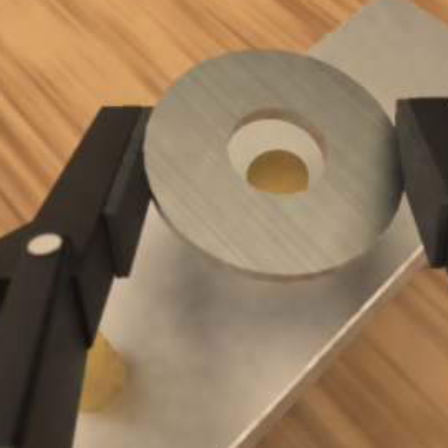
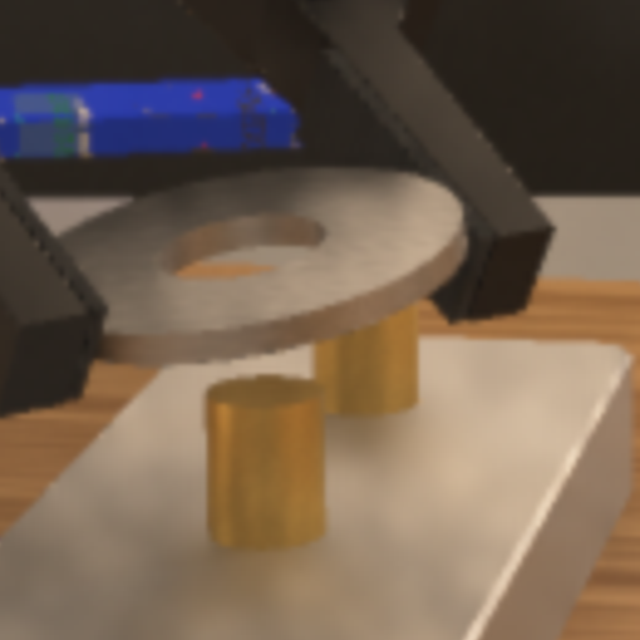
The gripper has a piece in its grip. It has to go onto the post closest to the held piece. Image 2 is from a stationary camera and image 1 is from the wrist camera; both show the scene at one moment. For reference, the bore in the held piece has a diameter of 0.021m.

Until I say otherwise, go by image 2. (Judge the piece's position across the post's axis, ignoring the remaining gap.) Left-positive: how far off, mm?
2 mm
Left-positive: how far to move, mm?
-2 mm
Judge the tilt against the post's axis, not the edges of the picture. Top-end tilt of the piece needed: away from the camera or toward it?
The top end needs tilting 6° away from the camera.
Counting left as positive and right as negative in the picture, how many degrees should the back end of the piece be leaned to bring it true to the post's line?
-9°
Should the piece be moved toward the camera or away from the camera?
toward the camera
